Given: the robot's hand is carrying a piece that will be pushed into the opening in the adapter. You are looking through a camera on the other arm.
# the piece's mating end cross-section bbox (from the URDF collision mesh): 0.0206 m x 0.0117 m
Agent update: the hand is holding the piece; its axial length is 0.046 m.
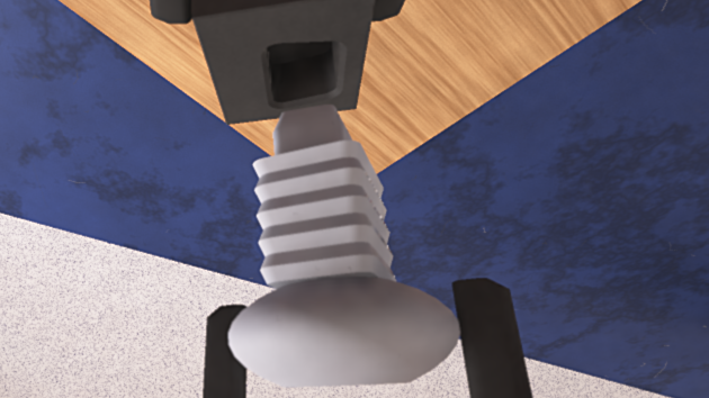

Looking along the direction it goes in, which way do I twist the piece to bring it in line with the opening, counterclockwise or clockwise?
Twist it 15.4° clockwise.

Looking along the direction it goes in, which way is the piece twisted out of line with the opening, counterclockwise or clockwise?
It's twisted 15.4° counterclockwise out of line.

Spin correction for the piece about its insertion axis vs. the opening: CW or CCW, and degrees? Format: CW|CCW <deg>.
CW 15.4

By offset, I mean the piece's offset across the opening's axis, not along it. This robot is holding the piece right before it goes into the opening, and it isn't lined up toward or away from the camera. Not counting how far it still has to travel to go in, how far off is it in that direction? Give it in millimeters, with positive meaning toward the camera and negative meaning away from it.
+2 mm

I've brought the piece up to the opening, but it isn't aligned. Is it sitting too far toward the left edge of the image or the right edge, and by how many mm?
The right edge, 1 mm
